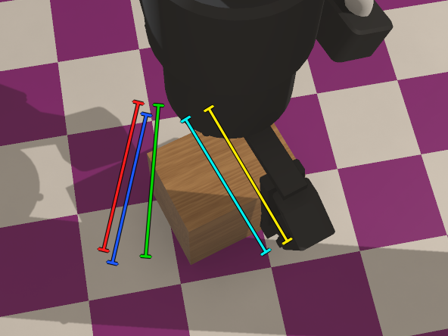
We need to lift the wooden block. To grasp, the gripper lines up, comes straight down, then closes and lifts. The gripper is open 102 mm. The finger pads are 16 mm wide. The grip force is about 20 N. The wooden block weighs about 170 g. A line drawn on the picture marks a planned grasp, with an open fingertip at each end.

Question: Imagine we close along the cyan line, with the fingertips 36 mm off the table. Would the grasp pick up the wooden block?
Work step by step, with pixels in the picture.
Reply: Open fingertips: (185, 119) and (265, 252)
Way in: clear.
The fingers overlap it by 29 mm from their tips.
Width at the pads: 55 mm
Once gripped, the pads press on it head-on.
Weight: about 170 g
Center of mass: (224, 184), 2 mm horizontally from the middle of where it's gripped
The pads can hold that.
Answer: Yes.
